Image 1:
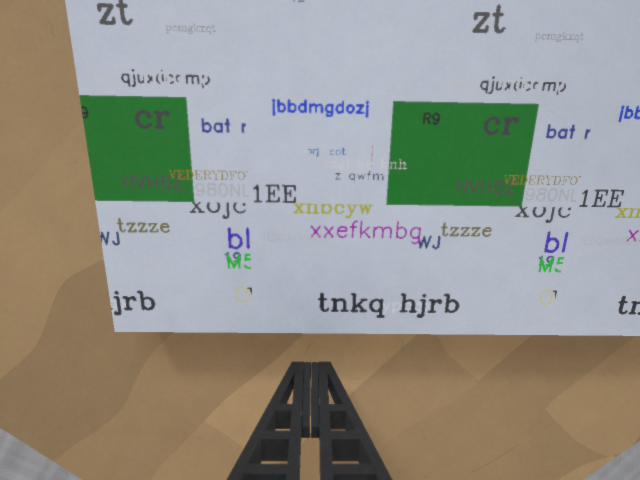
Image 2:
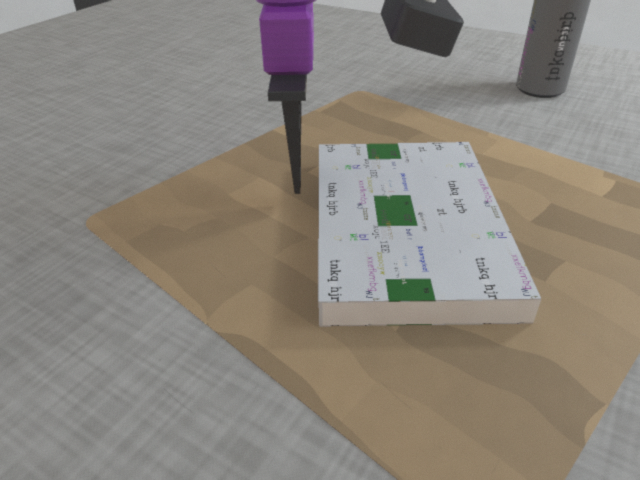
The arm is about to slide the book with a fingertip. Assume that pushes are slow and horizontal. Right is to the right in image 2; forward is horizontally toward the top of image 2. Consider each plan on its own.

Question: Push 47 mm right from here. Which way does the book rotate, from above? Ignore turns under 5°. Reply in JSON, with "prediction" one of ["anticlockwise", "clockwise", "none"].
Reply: {"prediction": "clockwise"}

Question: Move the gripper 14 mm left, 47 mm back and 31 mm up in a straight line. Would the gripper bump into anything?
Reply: No.

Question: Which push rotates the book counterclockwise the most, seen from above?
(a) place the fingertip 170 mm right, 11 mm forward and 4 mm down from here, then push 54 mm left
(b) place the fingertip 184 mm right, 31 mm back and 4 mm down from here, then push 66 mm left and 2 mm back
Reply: (a)

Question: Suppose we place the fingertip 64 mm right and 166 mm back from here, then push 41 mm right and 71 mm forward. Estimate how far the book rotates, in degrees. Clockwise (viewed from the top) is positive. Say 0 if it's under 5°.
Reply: -13

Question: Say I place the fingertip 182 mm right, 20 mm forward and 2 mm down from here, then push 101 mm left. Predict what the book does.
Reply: It slides, and turns counterclockwise by about 25° (seen from above).

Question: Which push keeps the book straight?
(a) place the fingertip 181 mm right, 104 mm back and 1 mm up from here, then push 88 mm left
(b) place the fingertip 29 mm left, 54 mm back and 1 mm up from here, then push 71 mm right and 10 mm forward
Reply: (b)

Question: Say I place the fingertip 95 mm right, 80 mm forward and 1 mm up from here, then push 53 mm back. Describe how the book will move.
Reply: It slides along with almost no turn.

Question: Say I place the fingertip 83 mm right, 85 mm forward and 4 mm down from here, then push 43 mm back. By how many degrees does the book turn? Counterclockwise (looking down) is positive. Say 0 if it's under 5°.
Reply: 0

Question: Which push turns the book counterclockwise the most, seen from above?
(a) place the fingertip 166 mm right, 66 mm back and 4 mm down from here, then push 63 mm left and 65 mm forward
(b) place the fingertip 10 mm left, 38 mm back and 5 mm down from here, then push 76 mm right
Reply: (a)

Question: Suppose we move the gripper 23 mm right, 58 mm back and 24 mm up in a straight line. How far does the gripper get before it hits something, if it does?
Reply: All the way

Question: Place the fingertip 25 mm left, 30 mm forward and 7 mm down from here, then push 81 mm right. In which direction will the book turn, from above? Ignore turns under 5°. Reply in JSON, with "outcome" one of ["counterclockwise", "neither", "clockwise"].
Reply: {"outcome": "clockwise"}

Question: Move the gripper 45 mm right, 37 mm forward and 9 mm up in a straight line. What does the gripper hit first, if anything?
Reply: The book

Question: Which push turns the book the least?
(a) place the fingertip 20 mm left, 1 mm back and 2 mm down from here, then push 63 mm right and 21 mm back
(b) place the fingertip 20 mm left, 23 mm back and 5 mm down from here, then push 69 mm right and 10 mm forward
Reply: (a)

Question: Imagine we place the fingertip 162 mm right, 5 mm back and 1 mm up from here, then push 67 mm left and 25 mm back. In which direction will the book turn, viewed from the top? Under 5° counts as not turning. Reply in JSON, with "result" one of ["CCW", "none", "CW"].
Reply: {"result": "none"}
